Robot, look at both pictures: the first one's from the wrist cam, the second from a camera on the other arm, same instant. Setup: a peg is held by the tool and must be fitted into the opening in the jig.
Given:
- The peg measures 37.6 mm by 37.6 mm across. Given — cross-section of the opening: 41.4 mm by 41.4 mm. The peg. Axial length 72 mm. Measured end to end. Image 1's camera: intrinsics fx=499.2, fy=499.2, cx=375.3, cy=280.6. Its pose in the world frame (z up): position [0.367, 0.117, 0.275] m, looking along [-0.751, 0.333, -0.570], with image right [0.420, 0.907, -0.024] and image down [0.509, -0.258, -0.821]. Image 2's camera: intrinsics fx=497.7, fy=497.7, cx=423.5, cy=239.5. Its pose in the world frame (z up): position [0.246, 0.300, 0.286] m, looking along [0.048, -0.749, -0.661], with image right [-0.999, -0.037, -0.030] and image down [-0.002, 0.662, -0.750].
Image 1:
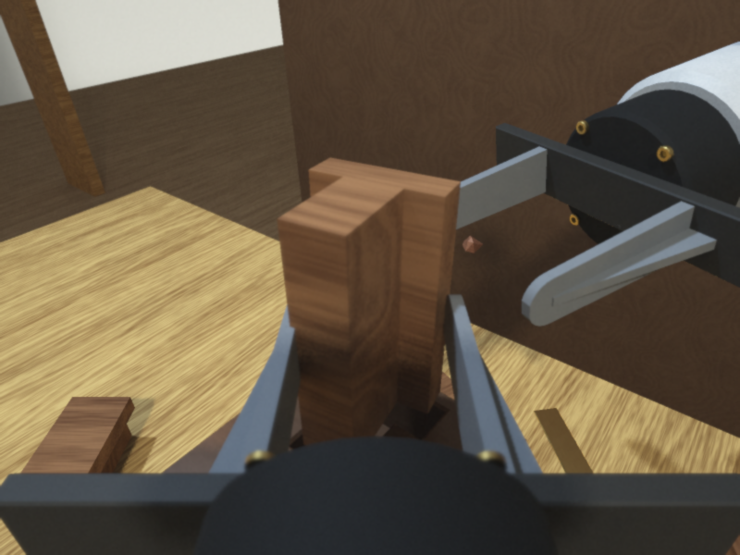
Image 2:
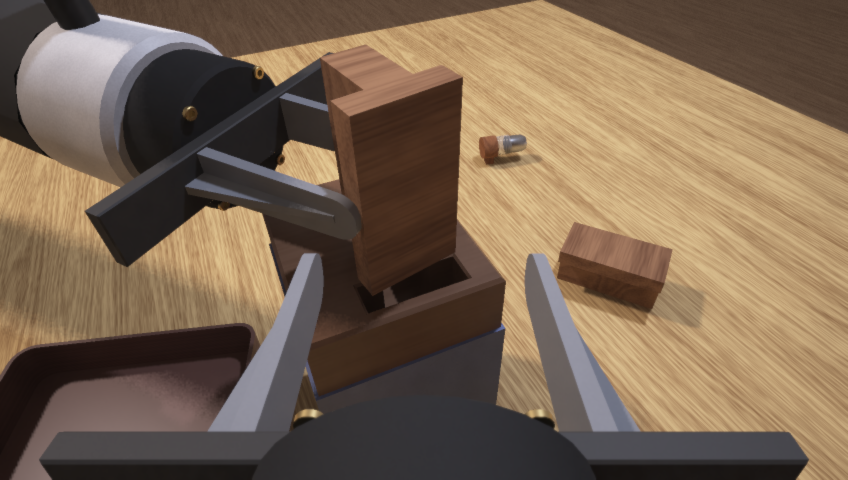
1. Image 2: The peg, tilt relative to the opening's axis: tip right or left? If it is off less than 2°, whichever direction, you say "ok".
ok

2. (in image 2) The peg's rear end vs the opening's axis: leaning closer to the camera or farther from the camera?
Closer

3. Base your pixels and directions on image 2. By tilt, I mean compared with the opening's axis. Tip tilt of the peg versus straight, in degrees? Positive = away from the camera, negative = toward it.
+2.2°

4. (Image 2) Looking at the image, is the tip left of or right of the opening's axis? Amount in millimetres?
Left, 3.9 mm

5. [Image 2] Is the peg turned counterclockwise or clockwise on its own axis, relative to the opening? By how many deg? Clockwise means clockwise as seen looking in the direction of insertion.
Counterclockwise, 11.8°

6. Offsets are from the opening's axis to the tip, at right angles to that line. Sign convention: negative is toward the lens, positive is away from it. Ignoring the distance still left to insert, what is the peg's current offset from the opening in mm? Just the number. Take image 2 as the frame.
0.6

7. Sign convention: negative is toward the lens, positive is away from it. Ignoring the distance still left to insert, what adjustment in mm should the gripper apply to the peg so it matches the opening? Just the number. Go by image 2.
-0.6
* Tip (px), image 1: (360,410)
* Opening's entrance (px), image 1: (357,418)
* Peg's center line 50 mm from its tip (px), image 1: (357,273)
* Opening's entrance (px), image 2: (399,259)
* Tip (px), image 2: (388,244)
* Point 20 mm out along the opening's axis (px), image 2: (396,221)
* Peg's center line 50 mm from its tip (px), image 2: (379,134)
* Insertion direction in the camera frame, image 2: [0.03, 0.75, 0.66]
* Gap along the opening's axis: 7.9 mm
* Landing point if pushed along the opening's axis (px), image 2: (390,259)
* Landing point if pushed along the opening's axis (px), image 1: (361,427)
